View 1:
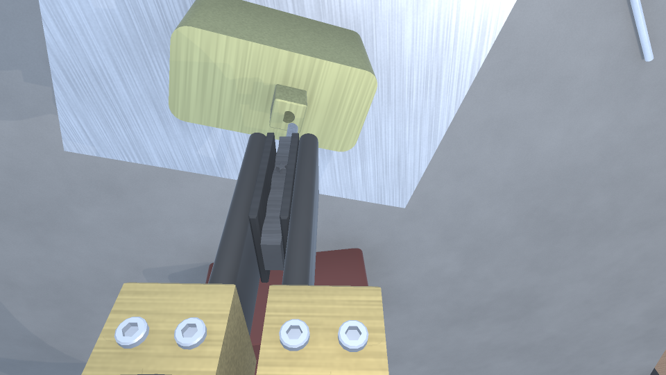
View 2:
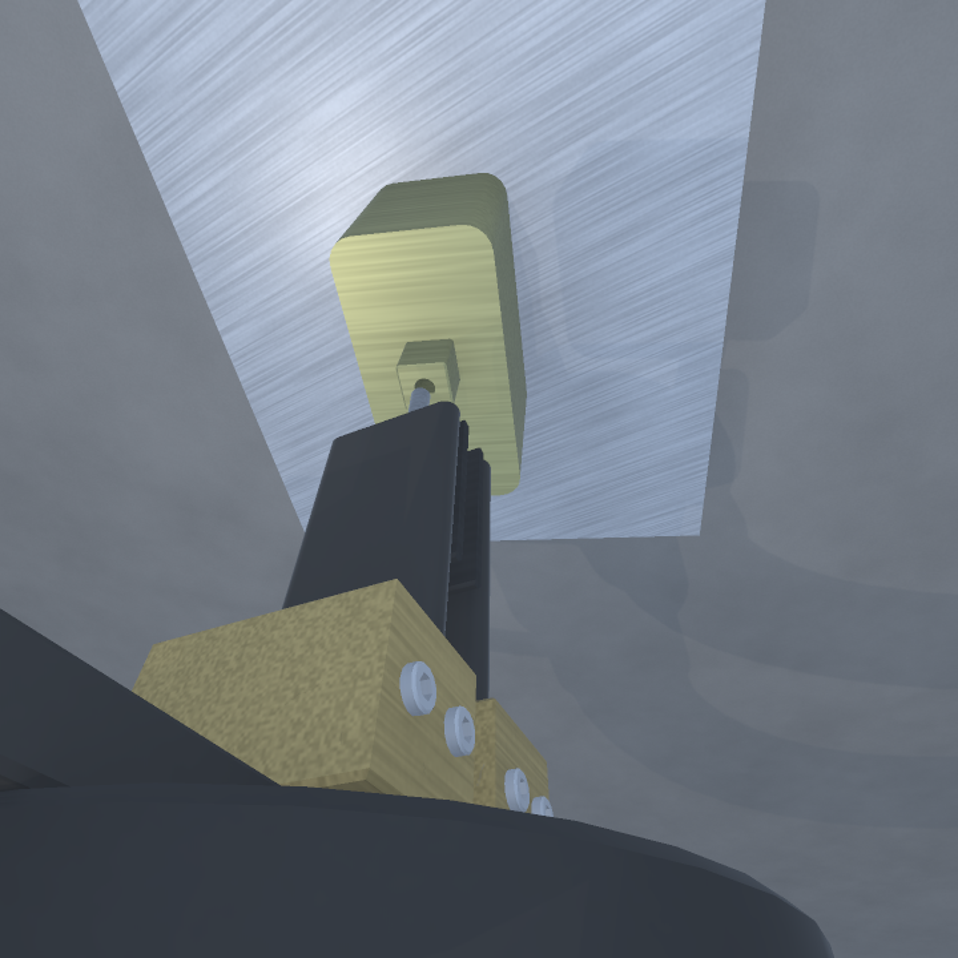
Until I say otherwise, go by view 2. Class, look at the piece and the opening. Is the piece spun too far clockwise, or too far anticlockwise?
anticlockwise

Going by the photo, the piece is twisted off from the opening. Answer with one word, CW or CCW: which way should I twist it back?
CW

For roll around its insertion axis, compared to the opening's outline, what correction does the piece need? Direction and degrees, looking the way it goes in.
Clockwise 15°

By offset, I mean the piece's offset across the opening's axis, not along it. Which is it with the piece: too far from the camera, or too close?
Too close to the camera, 1.3 mm.
